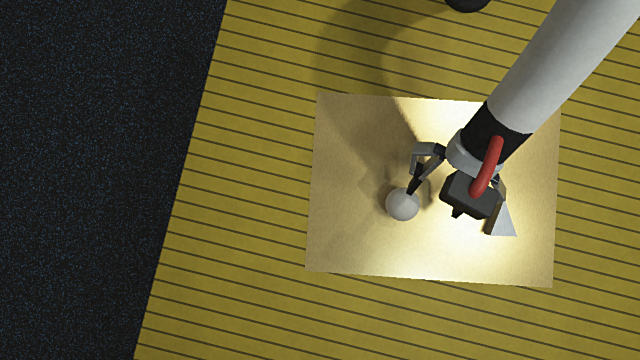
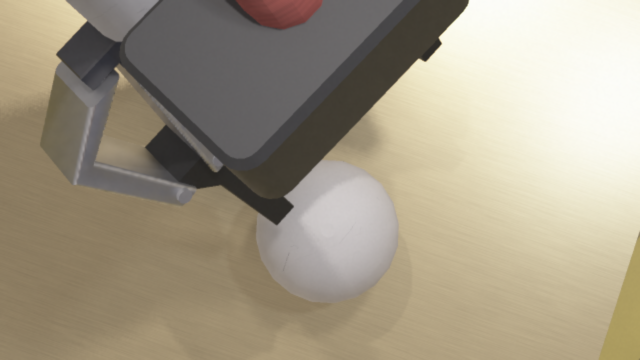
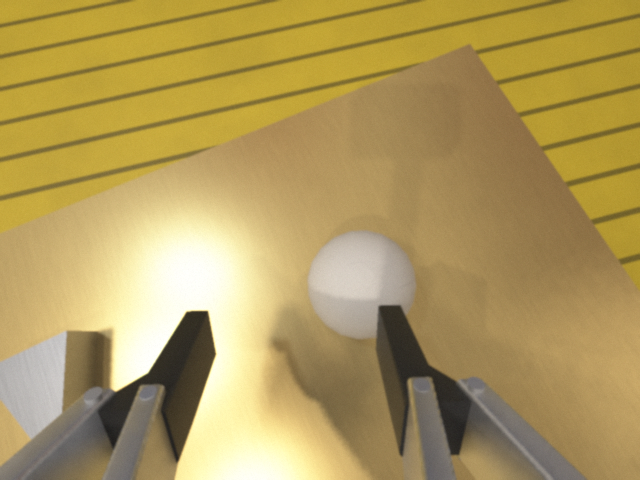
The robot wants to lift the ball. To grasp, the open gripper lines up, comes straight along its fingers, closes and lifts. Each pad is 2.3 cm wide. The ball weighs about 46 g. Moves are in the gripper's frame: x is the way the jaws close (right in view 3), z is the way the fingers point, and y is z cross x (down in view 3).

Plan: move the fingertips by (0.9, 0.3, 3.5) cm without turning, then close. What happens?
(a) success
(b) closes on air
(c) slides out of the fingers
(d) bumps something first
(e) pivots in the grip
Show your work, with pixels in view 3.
Open fingertips: (250, 290) and (383, 286)
Their height above the table: 2.8 cm
Way in: a finger hits the ball at (391, 320).
Answer: d

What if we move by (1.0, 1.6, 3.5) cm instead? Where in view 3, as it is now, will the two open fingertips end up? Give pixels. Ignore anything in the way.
(256, 312) and (384, 308)

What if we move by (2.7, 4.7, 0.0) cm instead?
(287, 414) and (430, 410)

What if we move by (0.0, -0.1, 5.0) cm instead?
(237, 268) and (361, 265)

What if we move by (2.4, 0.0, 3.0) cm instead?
(280, 290) and (417, 286)

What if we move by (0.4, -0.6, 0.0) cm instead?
(222, 321) and (388, 316)

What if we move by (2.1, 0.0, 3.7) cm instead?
(275, 281) and (407, 278)

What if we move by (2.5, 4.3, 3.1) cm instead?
(288, 357) and (411, 354)

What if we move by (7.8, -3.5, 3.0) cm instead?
(398, 217) and (549, 213)
